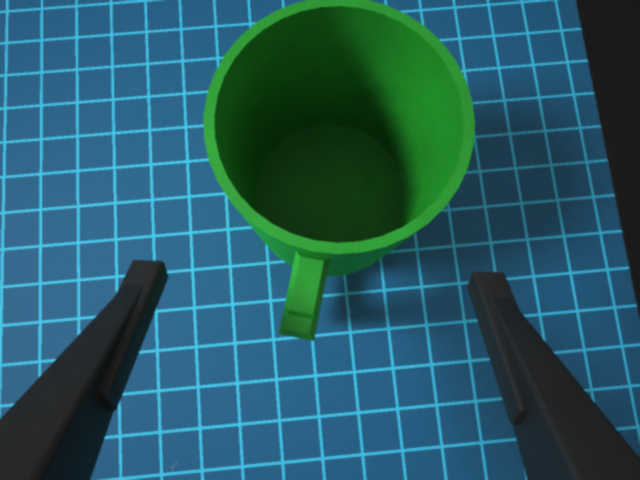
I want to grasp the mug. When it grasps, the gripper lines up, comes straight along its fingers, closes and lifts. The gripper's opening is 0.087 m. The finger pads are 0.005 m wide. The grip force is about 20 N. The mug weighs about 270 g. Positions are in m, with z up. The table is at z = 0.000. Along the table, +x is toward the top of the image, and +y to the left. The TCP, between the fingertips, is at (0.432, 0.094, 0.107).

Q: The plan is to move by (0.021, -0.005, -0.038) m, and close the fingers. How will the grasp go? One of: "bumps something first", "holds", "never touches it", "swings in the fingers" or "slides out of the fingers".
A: holds

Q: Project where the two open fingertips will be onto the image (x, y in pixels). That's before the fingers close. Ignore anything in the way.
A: (218, 223) and (445, 231)

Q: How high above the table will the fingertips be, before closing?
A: 0.070 m

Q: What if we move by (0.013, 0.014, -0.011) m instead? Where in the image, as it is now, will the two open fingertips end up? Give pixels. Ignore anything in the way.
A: (137, 232) and (410, 242)

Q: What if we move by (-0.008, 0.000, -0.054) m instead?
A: (211, 298) and (424, 305)
